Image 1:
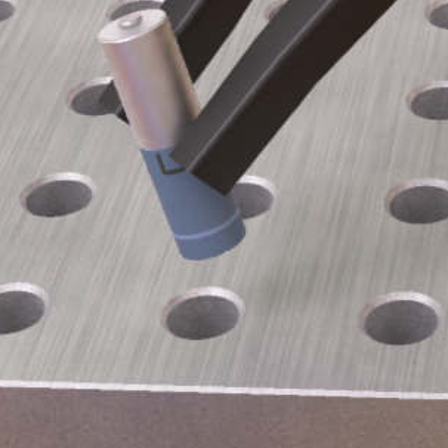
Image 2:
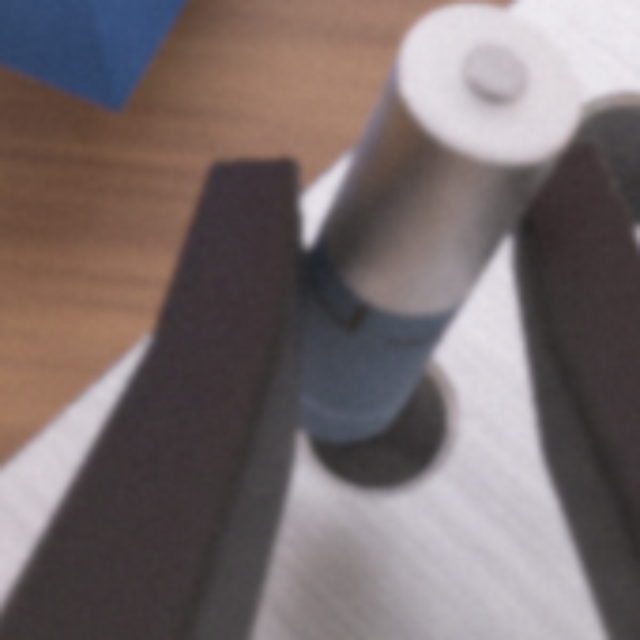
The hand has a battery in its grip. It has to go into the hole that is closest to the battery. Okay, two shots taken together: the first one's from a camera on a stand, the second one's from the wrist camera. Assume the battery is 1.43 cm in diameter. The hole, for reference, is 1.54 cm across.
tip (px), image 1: [213, 242]
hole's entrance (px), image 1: [202, 313]
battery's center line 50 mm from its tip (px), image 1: [131, 24]
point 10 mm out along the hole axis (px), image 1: [196, 274]
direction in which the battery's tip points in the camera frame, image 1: [0.28, 0.88, 0.39]
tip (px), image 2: [333, 372]
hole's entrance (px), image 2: [375, 414]
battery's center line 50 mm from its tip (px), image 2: [492, 78]
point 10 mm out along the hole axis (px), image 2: [376, 380]
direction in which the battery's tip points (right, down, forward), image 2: [-0.24, 0.59, 0.77]
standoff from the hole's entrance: 19.2 mm
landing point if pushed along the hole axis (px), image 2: [336, 439]
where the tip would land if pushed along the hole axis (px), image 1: [223, 316]
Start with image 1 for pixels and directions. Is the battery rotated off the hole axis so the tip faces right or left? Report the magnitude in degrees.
right, 12°
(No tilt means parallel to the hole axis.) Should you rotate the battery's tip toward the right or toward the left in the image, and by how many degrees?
Toward the left, 12°
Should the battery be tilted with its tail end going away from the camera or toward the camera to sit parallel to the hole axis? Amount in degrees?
toward, 10°
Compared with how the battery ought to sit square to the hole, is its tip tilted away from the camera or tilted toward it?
Toward it
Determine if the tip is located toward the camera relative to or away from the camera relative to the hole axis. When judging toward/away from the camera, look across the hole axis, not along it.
toward
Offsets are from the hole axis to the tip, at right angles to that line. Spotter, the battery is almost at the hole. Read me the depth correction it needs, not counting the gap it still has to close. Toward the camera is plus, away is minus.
-2.4 mm
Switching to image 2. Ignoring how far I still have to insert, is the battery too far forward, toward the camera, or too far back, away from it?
It's too far forward.
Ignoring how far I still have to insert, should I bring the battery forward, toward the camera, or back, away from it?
I should bring it back.
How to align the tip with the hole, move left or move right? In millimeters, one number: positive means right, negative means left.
4.2
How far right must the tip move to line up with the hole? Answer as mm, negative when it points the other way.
4.2
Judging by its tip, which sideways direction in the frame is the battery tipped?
Left
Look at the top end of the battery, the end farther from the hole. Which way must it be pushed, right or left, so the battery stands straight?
Left
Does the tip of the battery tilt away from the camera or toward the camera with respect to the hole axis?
toward
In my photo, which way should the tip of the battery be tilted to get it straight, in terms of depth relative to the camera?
Away from the camera
